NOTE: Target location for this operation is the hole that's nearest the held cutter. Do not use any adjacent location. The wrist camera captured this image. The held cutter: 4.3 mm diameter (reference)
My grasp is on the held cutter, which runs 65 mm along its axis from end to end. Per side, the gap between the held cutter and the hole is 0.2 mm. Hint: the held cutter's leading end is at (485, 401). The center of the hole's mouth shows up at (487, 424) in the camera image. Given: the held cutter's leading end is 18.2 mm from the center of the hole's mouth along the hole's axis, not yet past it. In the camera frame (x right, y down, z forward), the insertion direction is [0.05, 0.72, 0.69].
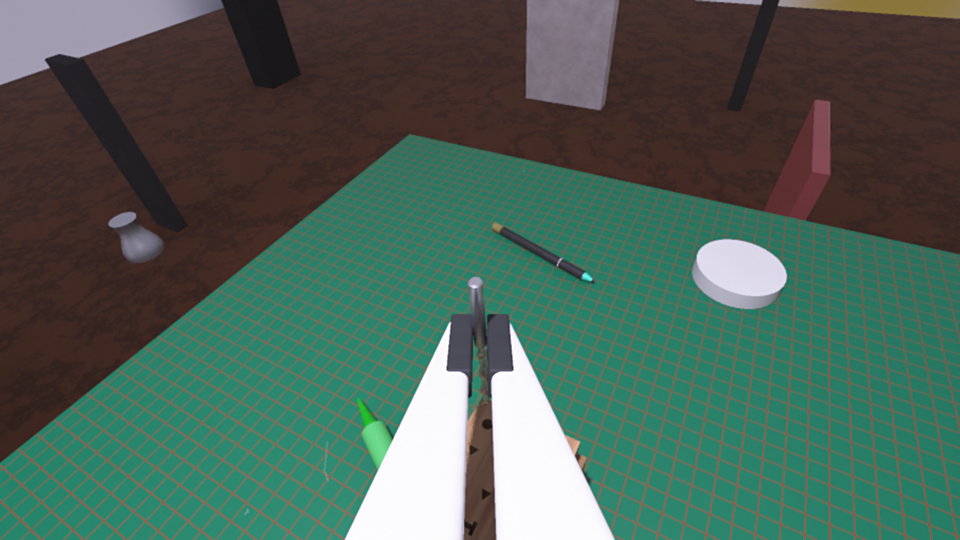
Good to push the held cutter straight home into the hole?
Yes. It's lined up and straight, so slide it straight in.

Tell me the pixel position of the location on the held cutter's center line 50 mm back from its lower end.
(478, 316)

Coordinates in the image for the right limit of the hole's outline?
(493, 423)

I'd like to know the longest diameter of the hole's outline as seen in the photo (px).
11 px

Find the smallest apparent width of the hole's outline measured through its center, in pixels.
11 px

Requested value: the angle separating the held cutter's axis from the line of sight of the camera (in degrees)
30°

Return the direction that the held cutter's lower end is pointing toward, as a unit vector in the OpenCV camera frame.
[0.05, 0.72, 0.69]

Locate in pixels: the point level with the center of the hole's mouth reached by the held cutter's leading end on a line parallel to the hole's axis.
(487, 424)

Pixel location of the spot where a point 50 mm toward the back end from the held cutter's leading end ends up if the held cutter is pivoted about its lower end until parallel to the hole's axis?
(478, 316)
